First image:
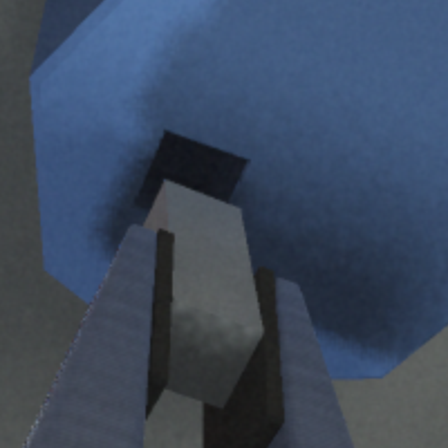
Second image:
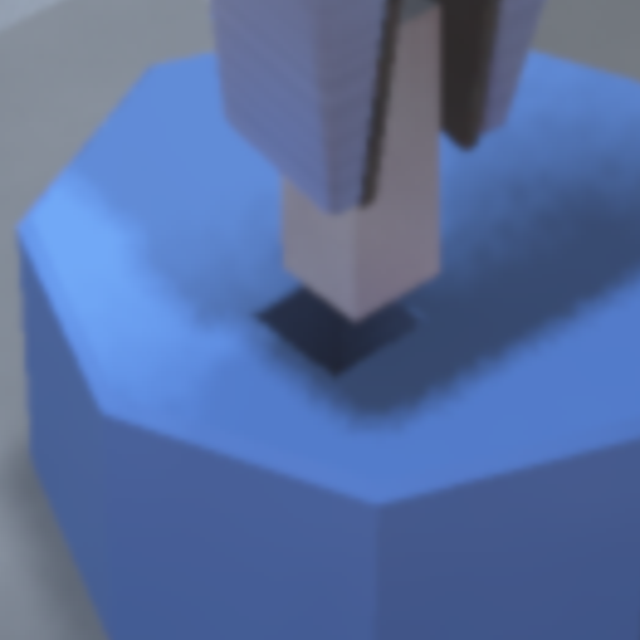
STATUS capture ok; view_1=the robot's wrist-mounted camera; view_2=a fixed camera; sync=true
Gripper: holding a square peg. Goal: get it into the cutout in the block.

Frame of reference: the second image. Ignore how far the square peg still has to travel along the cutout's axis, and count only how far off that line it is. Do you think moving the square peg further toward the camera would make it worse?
Yes

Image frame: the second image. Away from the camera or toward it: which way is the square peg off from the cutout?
toward

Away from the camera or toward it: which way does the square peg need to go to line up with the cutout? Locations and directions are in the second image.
away

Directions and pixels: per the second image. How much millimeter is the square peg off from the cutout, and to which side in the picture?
2.3 mm to the right
